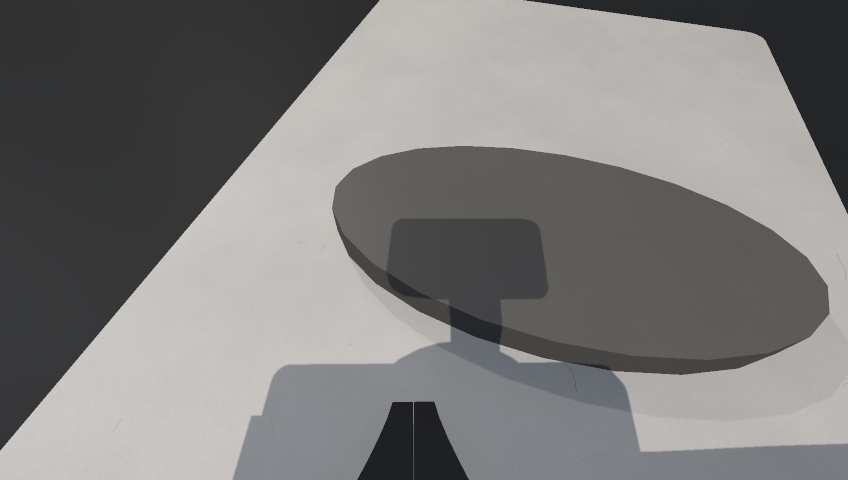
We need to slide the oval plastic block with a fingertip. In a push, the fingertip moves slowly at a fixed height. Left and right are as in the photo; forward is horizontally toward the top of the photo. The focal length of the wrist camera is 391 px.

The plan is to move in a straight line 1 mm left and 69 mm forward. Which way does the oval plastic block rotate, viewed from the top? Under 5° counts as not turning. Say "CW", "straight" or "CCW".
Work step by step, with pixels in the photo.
The push goes from (413, 426) to (412, 217).
In the photo, it goes mostly up.
The center of mass is at (555, 243).
The push's line passes left of the center of mass.
Pushing up, left of the center of mass, turns it clockwise.
Answer: CW
